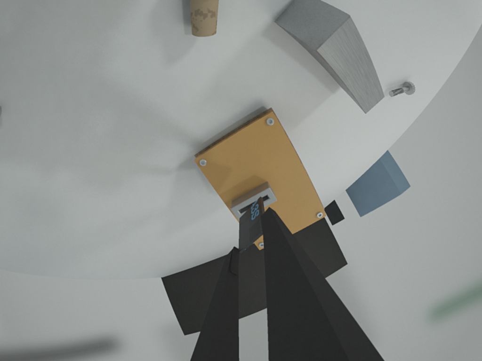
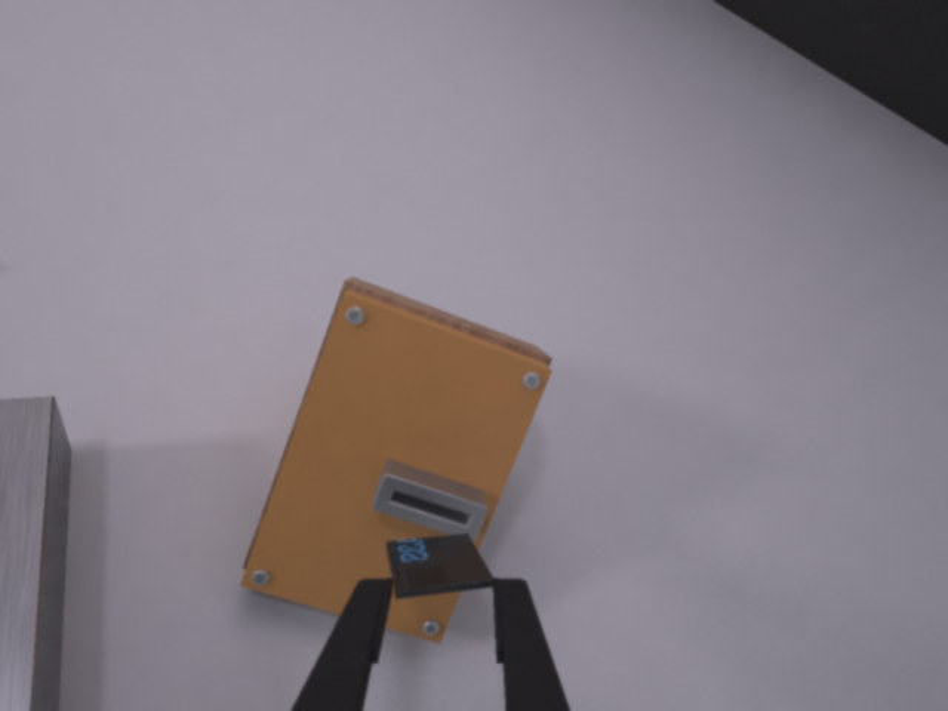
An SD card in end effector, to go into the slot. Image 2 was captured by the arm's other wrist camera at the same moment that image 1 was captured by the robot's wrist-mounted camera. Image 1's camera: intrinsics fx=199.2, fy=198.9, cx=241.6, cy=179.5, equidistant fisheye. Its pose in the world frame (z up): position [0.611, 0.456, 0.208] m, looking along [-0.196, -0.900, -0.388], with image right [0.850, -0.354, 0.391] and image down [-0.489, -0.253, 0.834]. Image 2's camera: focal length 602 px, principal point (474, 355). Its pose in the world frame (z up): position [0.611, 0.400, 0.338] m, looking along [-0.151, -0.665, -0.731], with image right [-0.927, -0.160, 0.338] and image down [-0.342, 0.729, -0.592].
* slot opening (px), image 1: (253, 205)
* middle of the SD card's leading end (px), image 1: (250, 208)
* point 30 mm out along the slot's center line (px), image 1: (255, 226)
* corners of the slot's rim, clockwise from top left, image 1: (238, 210), (267, 195), (269, 198), (240, 214)
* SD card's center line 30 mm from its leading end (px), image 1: (252, 239)
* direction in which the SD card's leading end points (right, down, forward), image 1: [0.01, -0.49, 0.87]
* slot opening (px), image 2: (430, 509)
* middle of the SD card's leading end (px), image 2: (427, 540)
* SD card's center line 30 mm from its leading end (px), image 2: (444, 585)
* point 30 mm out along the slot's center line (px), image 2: (433, 557)
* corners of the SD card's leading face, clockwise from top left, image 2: (385, 541), (467, 533), (467, 539), (385, 548)
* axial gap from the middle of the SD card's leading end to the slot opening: 12 mm
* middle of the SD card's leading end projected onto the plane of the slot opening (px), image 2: (426, 522)
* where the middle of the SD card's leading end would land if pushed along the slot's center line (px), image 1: (250, 200)
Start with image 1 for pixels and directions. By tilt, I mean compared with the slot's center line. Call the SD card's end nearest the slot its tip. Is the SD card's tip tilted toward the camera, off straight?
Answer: Yes.
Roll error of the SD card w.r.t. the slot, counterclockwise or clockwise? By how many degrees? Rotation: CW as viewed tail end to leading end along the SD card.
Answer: counterclockwise, 22 deg
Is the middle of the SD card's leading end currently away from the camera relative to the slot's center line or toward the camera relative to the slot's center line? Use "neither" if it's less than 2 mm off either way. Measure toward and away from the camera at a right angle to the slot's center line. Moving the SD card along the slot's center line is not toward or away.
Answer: toward
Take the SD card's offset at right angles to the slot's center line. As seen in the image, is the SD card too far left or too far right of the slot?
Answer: Too far left
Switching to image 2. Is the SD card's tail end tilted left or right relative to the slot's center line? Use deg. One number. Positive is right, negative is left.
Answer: 7
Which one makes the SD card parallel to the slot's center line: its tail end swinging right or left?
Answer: left
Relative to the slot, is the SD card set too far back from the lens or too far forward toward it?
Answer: Too far back from the lens, 4 mm.
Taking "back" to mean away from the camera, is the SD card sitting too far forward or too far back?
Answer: too far back
